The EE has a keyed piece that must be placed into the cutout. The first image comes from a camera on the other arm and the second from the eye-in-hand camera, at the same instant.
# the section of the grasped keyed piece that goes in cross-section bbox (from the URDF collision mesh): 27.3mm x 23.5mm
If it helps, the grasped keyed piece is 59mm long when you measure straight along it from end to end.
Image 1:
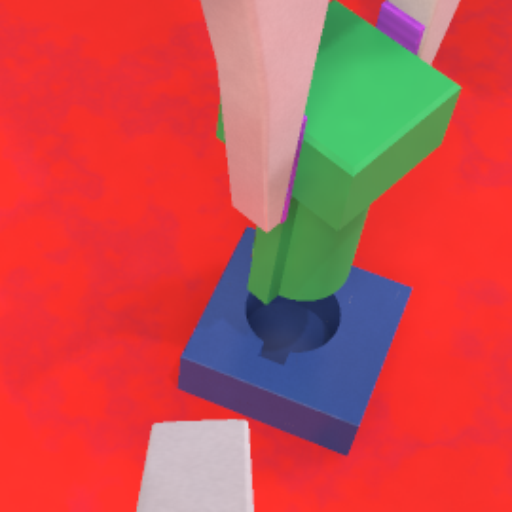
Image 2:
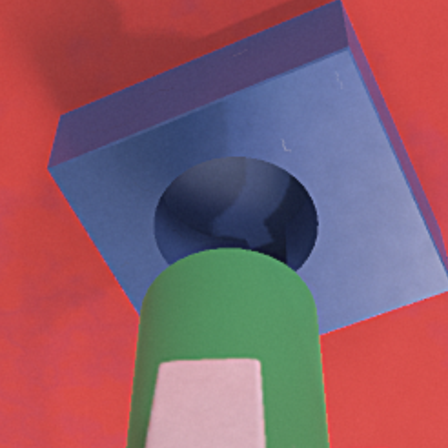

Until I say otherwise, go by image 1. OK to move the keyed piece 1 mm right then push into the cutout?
No. Turn the keyed piece 22 degrees counterclockwise, as seen from its rear end. Then make that move, and slide it straight in.
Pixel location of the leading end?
(301, 259)
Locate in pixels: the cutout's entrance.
(293, 311)
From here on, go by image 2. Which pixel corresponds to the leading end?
(228, 321)
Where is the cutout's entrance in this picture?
(235, 227)
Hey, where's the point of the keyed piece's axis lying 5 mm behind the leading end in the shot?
(228, 345)
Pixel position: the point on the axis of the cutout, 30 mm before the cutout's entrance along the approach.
(236, 359)
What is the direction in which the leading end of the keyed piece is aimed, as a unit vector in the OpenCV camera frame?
[0.02, -0.56, 0.83]
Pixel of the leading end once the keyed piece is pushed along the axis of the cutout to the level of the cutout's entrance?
(229, 230)
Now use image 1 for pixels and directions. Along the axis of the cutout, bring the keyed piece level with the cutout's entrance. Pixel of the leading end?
(289, 309)
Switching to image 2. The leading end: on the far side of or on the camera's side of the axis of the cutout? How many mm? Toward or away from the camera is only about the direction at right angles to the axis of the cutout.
0 mm
